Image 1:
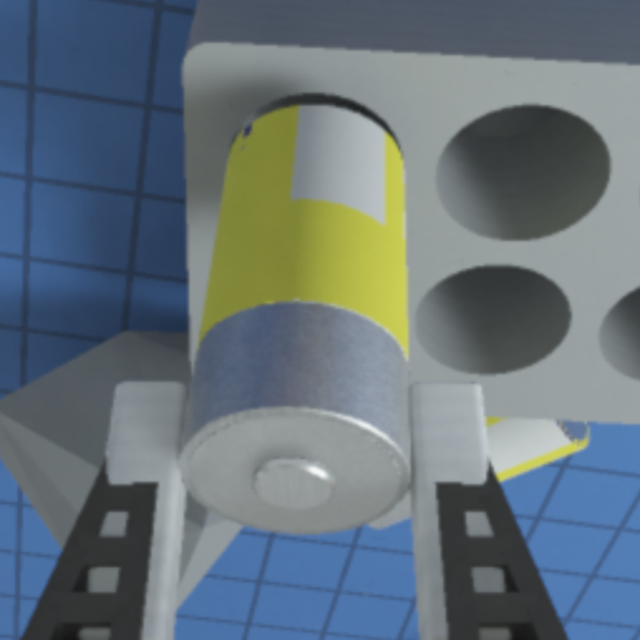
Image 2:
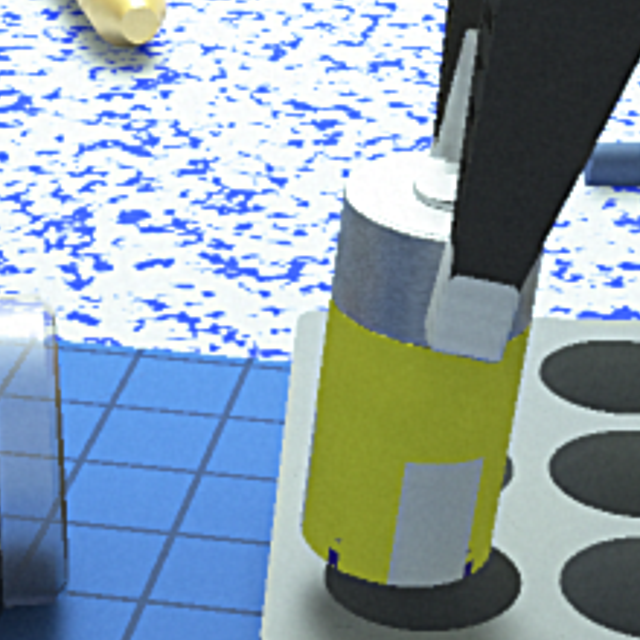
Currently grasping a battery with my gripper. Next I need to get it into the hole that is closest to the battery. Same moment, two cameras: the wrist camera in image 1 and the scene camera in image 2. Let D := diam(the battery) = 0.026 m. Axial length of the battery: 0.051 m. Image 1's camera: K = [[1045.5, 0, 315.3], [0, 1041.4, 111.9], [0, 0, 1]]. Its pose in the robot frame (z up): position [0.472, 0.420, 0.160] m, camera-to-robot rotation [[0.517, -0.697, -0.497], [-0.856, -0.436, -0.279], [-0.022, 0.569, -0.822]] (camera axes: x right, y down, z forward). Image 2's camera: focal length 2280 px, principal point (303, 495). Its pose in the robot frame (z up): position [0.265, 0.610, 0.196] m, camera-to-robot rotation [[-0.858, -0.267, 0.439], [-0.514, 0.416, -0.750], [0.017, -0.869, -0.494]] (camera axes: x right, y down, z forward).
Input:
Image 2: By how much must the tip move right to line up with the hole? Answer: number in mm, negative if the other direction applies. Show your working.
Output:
Tip at (395, 535), hole at (422, 577)
Gap along the axis ≈ 6.5 mm
Pushed straight in, it lands at (393, 576)
Its miss has a component of 29.5 px left
Scale that way ≈ 7.3 px/mm
Offset = 29.5 / 7.3 = 4.0 mm
So: +4.0
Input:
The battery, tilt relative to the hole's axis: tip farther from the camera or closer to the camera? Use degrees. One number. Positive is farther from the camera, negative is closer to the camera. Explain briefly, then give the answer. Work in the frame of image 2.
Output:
If it were straight, the battery would be seen about 59° from end-on
It's seen about 58° from end-on
Its back end leans 59 - 58 = 1° closer to the camera, so its tip points farther from the camera
So: +1
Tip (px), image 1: (315, 170)
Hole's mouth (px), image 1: (315, 165)
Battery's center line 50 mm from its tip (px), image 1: (293, 478)
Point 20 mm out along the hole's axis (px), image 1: (312, 252)
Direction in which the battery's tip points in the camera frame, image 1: [0.05, -0.64, 0.76]
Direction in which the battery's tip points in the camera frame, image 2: [-0.11, 0.85, 0.51]
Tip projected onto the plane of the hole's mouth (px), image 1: (316, 144)
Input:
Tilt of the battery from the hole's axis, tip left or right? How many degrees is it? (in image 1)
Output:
Right, 1°
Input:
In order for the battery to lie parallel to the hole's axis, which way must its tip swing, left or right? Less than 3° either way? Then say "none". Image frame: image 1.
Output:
none
